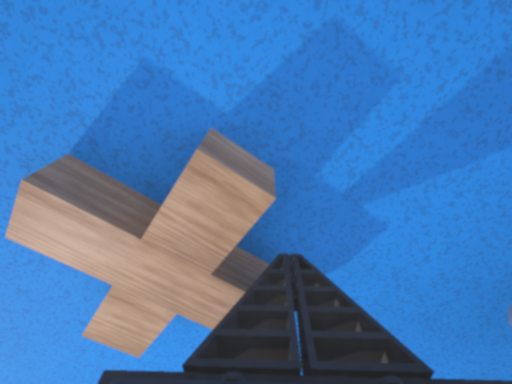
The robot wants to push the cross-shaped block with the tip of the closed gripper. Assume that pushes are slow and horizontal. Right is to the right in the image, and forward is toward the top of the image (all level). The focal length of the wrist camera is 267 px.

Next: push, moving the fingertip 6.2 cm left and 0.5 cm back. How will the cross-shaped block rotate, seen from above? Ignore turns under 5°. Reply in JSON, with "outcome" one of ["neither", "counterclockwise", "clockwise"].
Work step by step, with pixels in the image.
The push goes from (289, 259) to (144, 265).
In the image, it goes mostly left.
The center of mass is at (169, 259). Projected to the push's height, it's at (167, 264).
The push's line passes through the center of mass.
Pushing left, through the center of mass, slides it with almost no turn.
Answer: {"outcome": "neither"}
